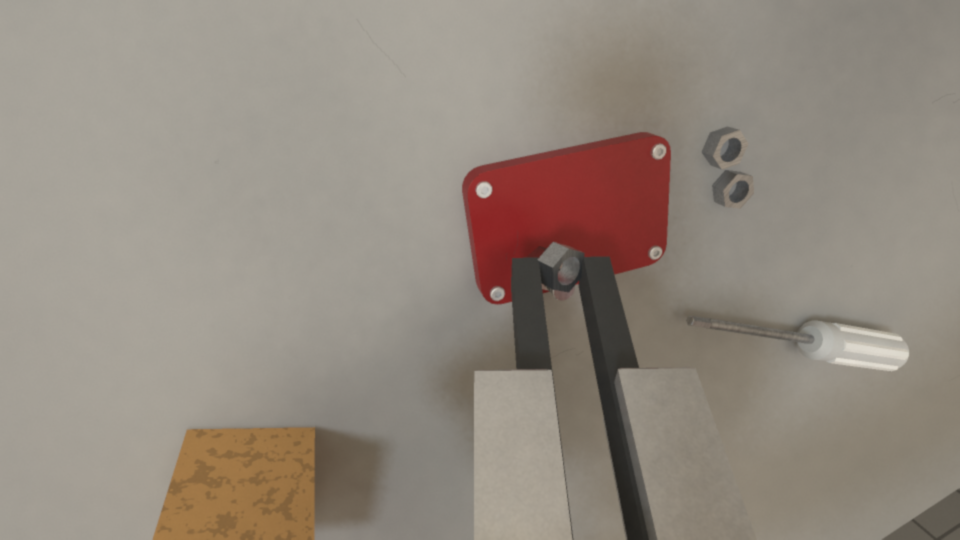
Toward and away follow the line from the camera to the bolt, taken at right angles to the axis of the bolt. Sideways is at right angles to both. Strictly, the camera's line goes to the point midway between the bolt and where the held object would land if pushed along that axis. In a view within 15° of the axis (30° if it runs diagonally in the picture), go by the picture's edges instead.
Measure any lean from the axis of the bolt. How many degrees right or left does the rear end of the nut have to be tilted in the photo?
16° left.
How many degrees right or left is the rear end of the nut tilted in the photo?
16° right.
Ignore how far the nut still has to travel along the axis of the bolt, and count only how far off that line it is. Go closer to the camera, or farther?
Farther.
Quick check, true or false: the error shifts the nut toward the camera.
True
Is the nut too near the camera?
Yes
